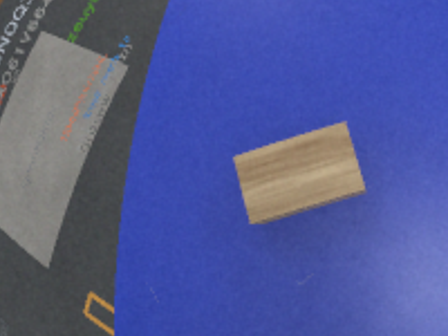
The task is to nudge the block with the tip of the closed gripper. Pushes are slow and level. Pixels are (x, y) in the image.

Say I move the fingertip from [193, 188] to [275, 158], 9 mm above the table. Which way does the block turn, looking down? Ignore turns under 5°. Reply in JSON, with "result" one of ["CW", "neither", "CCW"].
{"result": "CW"}

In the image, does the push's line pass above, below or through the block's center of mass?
Above it

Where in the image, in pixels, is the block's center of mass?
[301, 175]

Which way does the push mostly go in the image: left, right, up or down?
right
